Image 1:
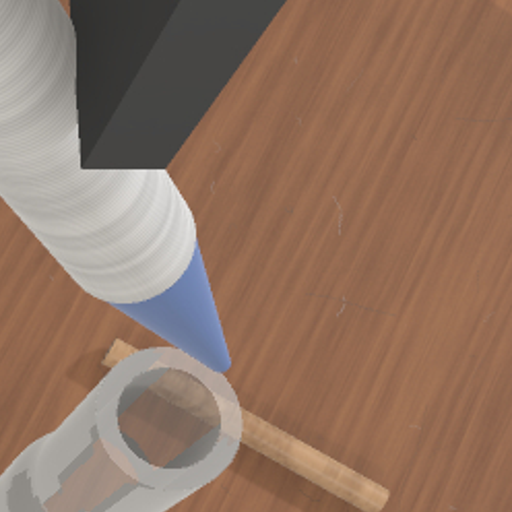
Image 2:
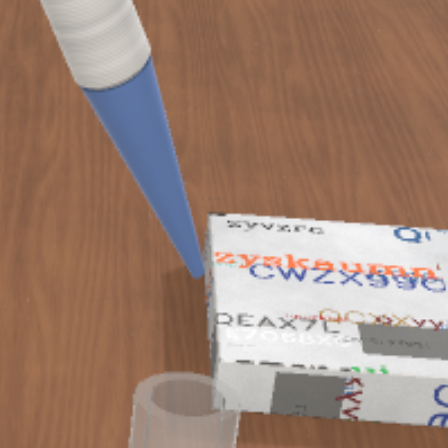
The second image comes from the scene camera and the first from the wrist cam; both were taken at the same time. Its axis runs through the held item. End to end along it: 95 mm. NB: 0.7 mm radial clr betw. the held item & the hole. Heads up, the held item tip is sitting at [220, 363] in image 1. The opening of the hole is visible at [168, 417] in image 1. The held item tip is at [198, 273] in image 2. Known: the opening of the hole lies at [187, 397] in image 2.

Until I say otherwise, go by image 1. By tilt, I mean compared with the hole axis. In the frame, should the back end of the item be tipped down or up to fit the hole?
down

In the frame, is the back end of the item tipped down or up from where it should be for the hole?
up

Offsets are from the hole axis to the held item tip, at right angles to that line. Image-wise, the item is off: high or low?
High

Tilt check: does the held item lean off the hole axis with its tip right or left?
right

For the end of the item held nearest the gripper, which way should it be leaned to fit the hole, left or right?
right

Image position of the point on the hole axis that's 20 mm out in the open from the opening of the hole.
[215, 378]

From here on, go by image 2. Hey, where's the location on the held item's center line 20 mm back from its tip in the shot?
[157, 173]

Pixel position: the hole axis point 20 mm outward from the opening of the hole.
[201, 289]

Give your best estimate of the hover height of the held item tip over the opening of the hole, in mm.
22.3

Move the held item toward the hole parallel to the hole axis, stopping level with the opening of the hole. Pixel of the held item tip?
[184, 394]

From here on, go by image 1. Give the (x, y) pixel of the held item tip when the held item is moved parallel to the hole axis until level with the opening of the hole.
[167, 408]

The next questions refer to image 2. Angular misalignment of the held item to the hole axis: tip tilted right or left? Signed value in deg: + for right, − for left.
24

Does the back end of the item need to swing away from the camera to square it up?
Yes

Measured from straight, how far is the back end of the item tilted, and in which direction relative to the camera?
14°, toward the camera
